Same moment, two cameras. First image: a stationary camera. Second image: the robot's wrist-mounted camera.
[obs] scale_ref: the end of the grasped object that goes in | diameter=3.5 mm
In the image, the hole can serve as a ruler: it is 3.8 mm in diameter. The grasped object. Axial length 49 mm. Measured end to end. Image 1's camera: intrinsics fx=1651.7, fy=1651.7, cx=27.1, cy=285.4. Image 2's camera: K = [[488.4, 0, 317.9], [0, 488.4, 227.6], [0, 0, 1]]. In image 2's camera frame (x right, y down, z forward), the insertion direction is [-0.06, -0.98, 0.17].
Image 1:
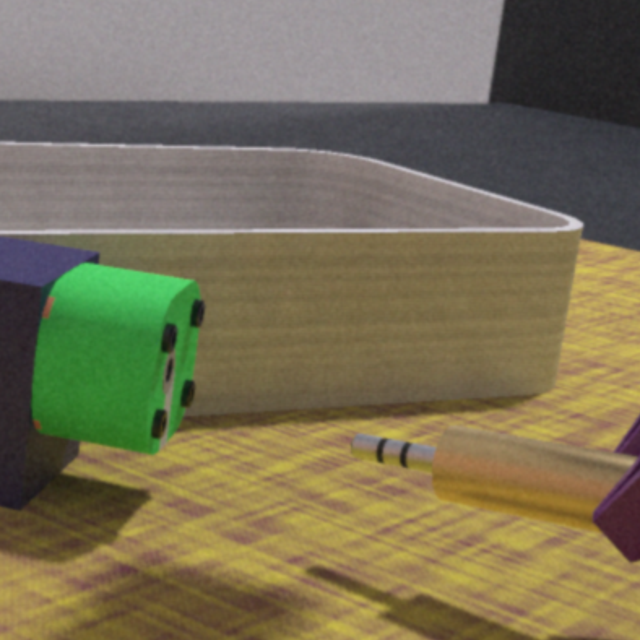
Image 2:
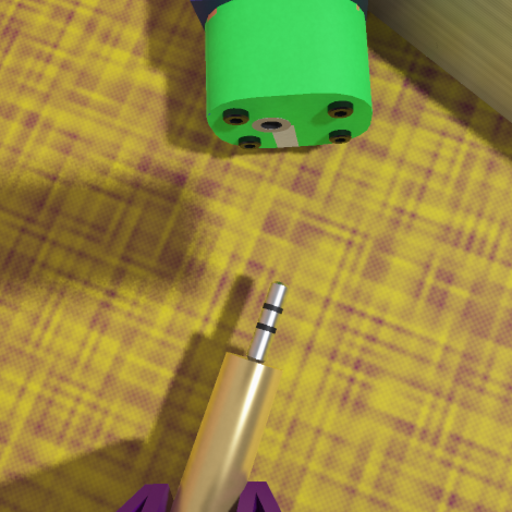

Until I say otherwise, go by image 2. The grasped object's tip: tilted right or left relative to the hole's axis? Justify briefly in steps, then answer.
Tip at (281, 283)
30 mm back along its center line: (222, 458)
If it were straight, that would be at (289, 463)
The difference has a component of 66.3 px left
At about 6.14 px/mm, that's 66.3 / 6.14 = 10.8 mm
Its back end leans asin(10.8 / 30) = 21° that way, so its tip points right
So: right
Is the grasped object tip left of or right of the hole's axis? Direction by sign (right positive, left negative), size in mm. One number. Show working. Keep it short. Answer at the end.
Tip at (281, 283), hole at (271, 125)
Gap along the axis ≈ 27.3 mm
Pushed straight in, it lands at (275, 136)
Its miss has a component of 3.2 px right
Scale that way ≈ 5.55 px/mm
Offset = 3.2 / 5.55 = 0.6 mm
So: 0.6
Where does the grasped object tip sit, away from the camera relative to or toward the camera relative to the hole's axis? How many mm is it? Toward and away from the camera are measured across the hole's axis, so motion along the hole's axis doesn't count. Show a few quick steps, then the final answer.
Image 2: tip at (281, 283), hole at (271, 125)
Image 1: tip at (354, 445), hole at (169, 370)
Let g be the gap along the axis, d the offset away from image 2's camera, and s the offset to the right in image 2
s ≈ 0.6 mm
In image 2 it looks 27.5 mm out along the axis: 0.93 g + 0.37 d = 27.5
In image 1 it looks 5.6 mm across the axis (down is positive): 0.99 d - 0.16 s = 5.6
Solving: g = 27.3 mm, d = 5.8 mm
So: away, 5.8 mm
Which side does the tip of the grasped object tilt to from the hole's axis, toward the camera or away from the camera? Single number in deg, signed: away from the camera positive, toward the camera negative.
4
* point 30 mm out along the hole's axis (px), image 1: (380, 408)
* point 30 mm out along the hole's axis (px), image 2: (278, 297)
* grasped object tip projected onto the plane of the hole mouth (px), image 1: (164, 409)
